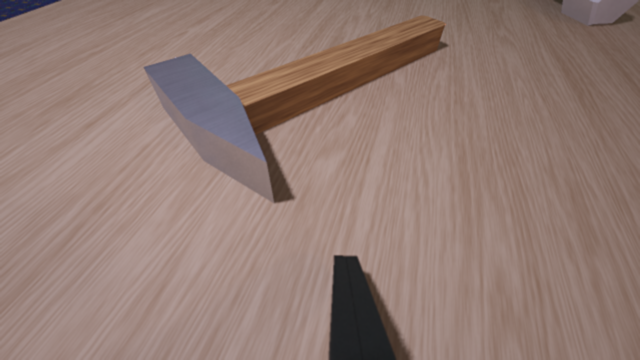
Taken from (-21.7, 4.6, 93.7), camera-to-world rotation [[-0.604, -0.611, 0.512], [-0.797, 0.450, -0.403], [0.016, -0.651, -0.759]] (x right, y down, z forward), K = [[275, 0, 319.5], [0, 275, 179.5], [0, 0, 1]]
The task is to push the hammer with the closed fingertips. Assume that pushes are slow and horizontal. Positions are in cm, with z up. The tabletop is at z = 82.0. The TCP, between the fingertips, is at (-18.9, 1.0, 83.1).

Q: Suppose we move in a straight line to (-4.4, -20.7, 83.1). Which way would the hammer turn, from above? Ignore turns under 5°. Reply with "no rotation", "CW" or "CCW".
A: CCW

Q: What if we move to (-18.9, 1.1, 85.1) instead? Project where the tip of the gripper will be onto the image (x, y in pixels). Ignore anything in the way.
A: (346, 245)

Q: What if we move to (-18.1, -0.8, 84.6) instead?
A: (370, 211)
